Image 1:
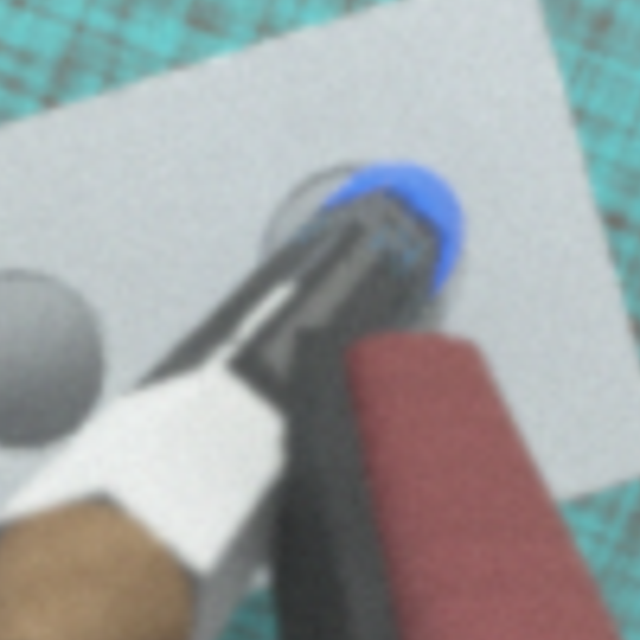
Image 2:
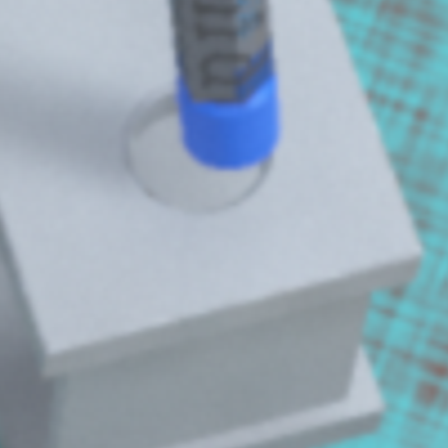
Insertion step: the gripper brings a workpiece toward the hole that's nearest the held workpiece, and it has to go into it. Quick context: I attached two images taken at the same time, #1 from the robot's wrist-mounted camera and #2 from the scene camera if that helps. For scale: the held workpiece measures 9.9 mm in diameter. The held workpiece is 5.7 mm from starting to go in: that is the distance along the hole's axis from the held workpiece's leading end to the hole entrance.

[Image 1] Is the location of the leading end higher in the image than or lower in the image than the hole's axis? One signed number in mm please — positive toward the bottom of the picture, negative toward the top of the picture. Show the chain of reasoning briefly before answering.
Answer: Leading end at (397, 228), hole at (359, 265)
Gap along the axis ≈ 5.7 mm
Pushed straight in, it lands at (391, 226)
Its miss has a component of 39.3 px toward the top of the picture
Scale that way ≈ 13.47 px/mm
Offset = 39.3 / 13.47 = 2.9 mm
=> -2.9
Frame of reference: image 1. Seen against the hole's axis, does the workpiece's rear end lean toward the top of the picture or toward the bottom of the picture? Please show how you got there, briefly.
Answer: Leading end at (397, 228)
50 mm back along its center line: (273, 378)
If it were straight, that would be at (468, 251)
The difference has a component of 130.4 px toward the bottom of the picture
At about 18.94 px/mm, that's 130.4 / 18.94 = 6.9 mm
Its rear end leans asin(6.9 / 50) = 8° that way, so its leading end points toward the top of the picture
=> Down
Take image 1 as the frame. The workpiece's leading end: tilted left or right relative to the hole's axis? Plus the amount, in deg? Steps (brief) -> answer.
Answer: Leading end at (397, 228)
50 mm back along its center line: (273, 378)
If it were straight, that would be at (468, 251)
The difference has a component of 190.3 px left
At about 19.16 px/mm, that's 190.3 / 19.16 = 9.9 mm
Its rear end leans asin(9.9 / 50) = 11° that way, so its leading end points right
=> Right, 11°
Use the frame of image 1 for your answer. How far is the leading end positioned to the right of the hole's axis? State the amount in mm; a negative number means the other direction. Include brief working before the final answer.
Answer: Leading end at (397, 228), hole at (359, 265)
Gap along the axis ≈ 5.7 mm
Pushed straight in, it lands at (391, 226)
Its miss has a component of 30.4 px right
Scale that way ≈ 13.58 px/mm
Offset = 30.4 / 13.58 = 2.2 mm
=> 2.2
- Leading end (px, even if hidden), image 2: (231, 138)
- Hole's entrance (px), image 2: (197, 145)
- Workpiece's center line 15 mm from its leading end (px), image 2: (222, 38)
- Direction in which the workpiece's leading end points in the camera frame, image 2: [0.13, 0.52, 0.84]
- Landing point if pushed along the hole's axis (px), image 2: (227, 165)
